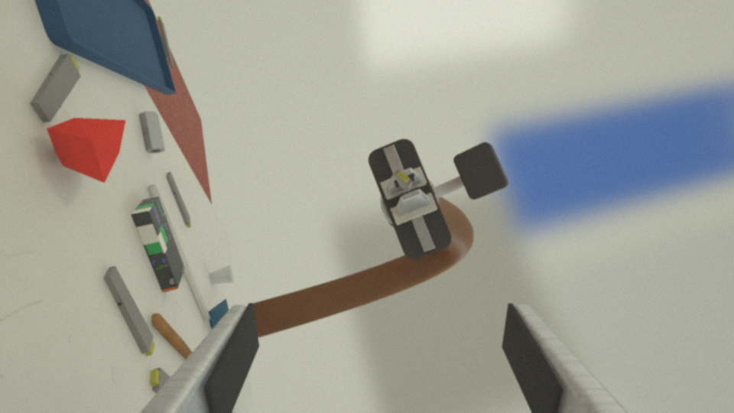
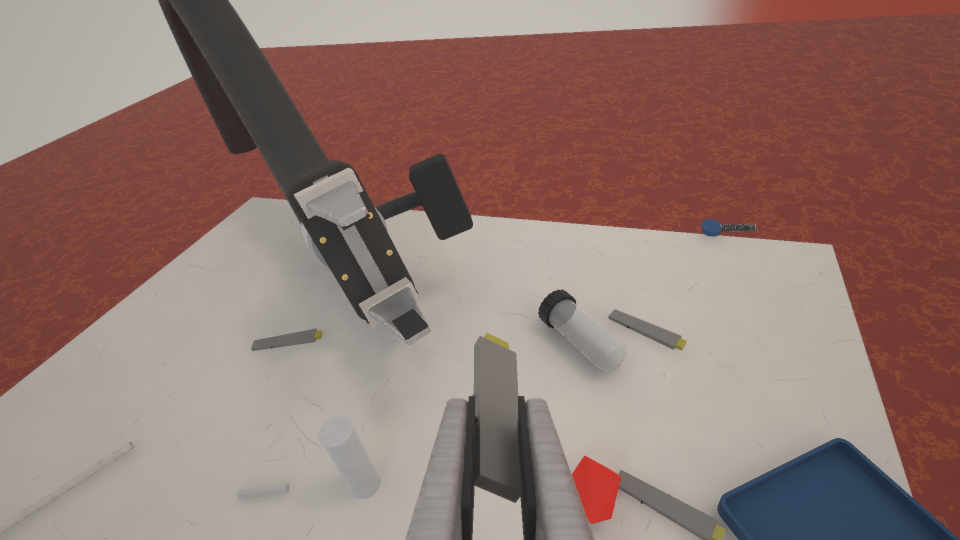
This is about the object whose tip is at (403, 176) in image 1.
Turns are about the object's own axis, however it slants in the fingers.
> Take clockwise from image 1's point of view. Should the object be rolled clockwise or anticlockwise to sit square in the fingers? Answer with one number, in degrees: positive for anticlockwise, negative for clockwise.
-29
